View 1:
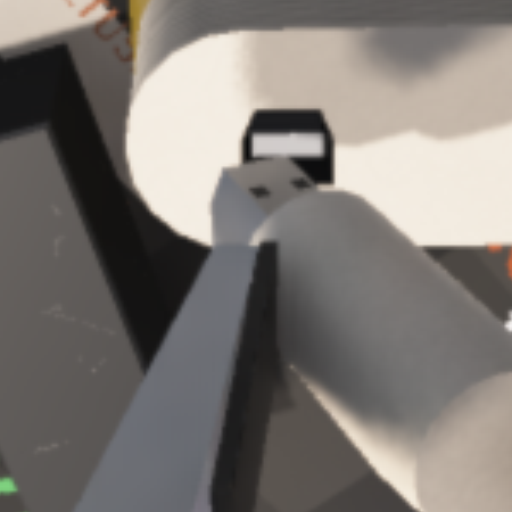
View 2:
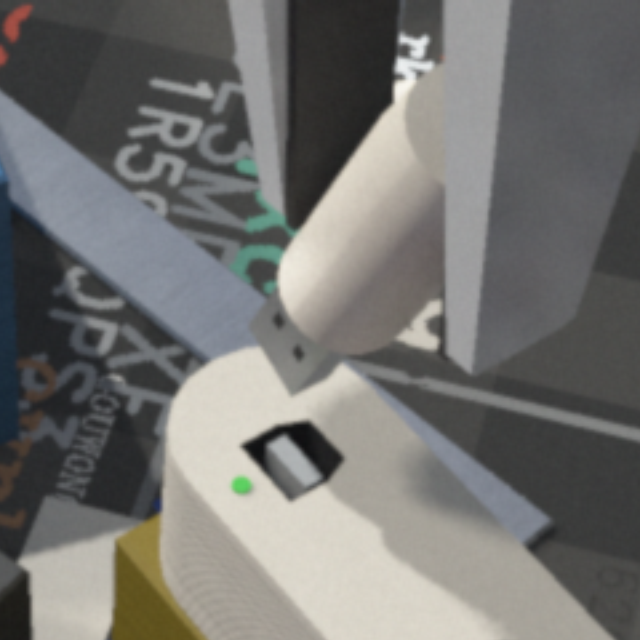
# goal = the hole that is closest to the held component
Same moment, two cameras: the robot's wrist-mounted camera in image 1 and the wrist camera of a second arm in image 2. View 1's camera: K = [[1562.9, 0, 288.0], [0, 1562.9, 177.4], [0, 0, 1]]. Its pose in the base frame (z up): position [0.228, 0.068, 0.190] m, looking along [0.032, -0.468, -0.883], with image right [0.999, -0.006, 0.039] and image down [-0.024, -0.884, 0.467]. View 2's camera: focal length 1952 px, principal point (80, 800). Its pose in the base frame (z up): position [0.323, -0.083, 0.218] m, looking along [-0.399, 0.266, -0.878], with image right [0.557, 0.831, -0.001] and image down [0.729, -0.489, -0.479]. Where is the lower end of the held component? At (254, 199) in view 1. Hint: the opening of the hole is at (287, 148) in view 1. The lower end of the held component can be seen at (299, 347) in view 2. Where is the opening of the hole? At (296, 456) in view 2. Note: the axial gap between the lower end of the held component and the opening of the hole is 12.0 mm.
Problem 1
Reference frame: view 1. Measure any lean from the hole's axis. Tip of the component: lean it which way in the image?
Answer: Right
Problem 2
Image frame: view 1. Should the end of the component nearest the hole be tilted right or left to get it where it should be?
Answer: right
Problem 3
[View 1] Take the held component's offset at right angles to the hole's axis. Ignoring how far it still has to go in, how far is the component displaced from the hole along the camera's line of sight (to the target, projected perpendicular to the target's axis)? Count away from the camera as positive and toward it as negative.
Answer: -1.5 mm
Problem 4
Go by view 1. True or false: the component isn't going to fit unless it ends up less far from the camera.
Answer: False
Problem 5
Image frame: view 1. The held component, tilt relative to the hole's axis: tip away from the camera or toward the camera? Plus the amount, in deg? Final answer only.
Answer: away, 1°
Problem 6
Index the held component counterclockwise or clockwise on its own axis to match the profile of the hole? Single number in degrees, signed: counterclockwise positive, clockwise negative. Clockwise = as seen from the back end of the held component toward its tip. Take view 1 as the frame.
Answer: 0
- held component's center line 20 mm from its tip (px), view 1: (358, 310)
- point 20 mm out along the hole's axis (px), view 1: (297, 261)
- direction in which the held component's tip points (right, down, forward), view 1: [-0.40, -0.39, 0.83]
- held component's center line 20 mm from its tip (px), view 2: (378, 248)
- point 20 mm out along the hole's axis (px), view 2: (317, 316)
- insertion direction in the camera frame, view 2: [0.00, 0.48, 0.88]
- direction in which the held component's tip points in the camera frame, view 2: [-0.23, 0.20, 0.95]
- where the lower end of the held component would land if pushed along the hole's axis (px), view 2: (287, 428)
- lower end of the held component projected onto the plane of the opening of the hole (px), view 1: (251, 136)
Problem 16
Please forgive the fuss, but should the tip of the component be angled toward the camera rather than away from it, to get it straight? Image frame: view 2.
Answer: Yes
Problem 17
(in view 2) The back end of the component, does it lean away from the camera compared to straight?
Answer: No
